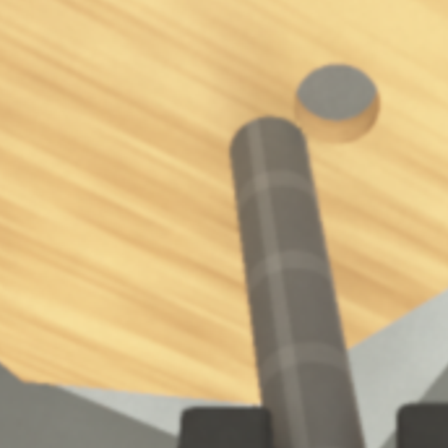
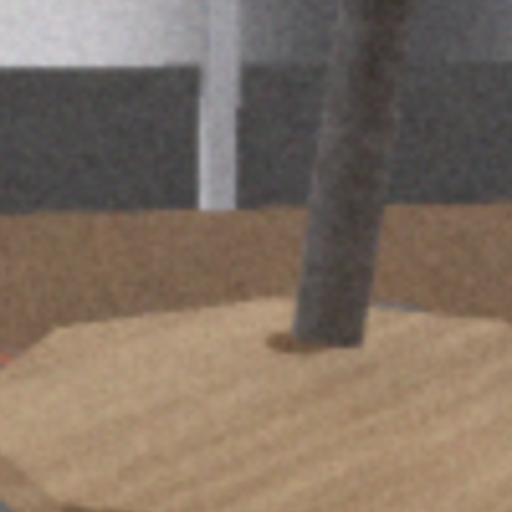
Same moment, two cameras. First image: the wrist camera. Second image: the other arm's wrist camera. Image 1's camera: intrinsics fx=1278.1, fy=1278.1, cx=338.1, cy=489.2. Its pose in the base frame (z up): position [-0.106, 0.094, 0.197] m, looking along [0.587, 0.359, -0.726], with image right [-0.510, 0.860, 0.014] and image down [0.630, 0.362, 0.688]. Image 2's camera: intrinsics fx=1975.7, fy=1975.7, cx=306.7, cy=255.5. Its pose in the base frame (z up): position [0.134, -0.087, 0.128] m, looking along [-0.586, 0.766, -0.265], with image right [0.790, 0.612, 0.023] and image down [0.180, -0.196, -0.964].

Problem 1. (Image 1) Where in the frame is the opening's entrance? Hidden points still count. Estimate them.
[337, 104]
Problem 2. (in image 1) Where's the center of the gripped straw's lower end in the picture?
[268, 150]
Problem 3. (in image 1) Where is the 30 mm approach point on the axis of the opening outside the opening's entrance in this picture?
[340, 224]
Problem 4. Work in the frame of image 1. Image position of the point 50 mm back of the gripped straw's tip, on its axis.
[311, 417]
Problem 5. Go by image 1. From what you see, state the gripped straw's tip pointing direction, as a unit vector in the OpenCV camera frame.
[-0.13, -0.76, 0.64]
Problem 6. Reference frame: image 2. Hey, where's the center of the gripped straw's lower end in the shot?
[326, 339]
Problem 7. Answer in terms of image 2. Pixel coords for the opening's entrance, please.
[302, 342]
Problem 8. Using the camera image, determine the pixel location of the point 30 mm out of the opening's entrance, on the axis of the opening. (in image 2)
[307, 146]
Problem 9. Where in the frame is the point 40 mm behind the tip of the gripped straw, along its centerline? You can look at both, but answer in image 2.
[368, 65]
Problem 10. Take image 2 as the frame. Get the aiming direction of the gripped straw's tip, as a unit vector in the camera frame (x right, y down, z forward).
[-0.14, 0.98, 0.16]
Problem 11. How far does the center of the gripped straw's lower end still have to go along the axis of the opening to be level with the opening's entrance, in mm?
4 mm
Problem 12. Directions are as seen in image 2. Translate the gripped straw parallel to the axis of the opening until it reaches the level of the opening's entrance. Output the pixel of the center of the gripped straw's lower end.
[326, 363]
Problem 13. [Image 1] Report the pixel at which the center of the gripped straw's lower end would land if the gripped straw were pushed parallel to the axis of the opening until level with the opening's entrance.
[269, 136]
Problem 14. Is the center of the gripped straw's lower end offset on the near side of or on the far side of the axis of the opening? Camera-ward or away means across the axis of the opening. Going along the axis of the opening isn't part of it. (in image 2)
Near side
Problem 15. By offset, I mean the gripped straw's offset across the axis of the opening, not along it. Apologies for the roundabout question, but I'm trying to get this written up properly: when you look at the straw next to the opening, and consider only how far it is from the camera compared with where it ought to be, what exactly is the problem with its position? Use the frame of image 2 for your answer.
It's too close to the camera
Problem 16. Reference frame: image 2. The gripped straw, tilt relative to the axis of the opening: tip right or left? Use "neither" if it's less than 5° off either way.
Left
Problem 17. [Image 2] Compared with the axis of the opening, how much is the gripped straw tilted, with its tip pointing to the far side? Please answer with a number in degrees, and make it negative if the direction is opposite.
-6
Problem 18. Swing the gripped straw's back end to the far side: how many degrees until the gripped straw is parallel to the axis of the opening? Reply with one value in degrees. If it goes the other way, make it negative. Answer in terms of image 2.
-6
